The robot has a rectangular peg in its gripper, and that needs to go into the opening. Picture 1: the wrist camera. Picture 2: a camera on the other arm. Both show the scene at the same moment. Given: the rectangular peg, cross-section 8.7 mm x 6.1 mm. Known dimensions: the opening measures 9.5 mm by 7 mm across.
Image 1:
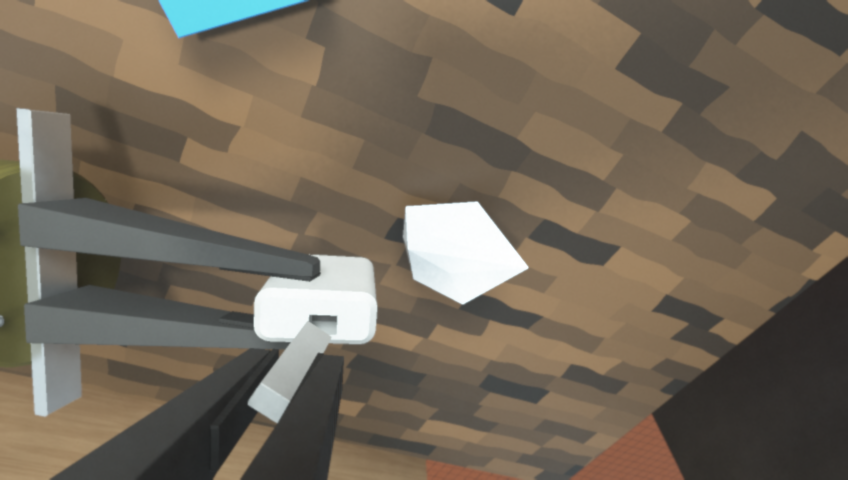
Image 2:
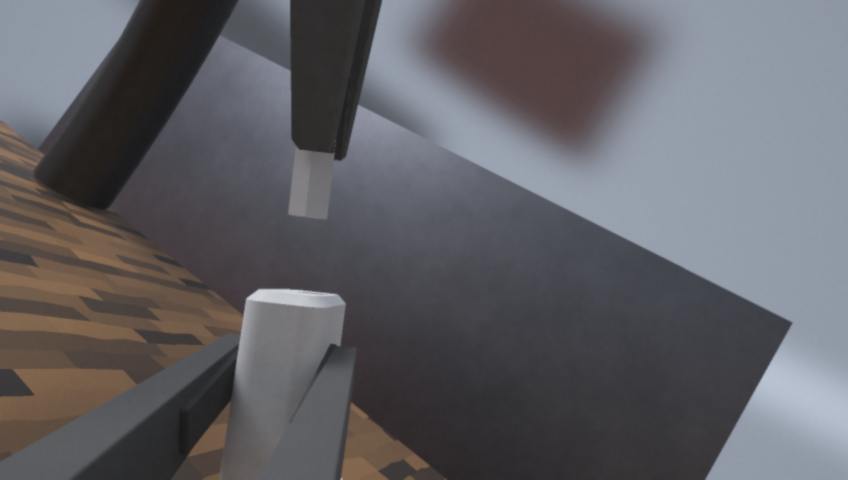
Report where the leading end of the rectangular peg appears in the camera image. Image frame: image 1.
(314, 336)
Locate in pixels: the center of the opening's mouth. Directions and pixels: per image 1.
(322, 324)
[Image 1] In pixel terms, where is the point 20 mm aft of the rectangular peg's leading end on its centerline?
(295, 366)
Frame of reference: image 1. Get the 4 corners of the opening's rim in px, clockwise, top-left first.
(308, 314), (337, 315), (336, 335), (307, 334)
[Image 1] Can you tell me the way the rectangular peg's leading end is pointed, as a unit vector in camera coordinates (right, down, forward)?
[0.02, -0.18, 0.98]
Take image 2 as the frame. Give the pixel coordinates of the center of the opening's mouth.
(312, 293)
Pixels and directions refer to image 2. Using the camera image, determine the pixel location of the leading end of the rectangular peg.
(307, 217)
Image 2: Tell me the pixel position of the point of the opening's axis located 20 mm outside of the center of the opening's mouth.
(322, 221)
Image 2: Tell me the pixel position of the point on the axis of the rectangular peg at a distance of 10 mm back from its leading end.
(311, 181)
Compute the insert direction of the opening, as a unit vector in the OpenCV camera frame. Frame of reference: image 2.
[-0.11, 0.99, -0.11]
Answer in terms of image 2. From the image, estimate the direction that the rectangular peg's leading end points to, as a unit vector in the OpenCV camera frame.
[-0.12, 0.99, 0.04]
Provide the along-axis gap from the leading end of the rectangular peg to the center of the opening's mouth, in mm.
20.4 mm
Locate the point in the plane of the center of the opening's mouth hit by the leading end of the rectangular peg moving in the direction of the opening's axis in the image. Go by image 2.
(297, 291)
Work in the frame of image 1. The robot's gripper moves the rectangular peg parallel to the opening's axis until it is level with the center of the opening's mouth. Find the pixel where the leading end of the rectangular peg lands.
(320, 313)
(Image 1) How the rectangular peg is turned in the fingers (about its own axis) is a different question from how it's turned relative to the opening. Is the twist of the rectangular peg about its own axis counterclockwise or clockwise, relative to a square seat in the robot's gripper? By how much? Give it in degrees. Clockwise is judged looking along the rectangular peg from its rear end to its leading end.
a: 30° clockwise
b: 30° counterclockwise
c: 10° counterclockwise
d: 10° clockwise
a
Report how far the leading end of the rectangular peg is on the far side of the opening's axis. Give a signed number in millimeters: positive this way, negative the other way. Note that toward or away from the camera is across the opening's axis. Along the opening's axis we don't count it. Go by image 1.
-3.7
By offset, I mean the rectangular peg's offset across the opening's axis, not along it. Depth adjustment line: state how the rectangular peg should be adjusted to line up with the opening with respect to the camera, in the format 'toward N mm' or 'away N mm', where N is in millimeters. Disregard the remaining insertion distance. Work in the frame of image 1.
away 3.7 mm
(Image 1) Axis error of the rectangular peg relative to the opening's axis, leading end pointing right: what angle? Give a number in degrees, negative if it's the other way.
8
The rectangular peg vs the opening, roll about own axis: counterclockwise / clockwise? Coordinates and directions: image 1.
Clockwise
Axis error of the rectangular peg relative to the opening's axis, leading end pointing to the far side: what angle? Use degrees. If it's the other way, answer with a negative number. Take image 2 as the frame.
8
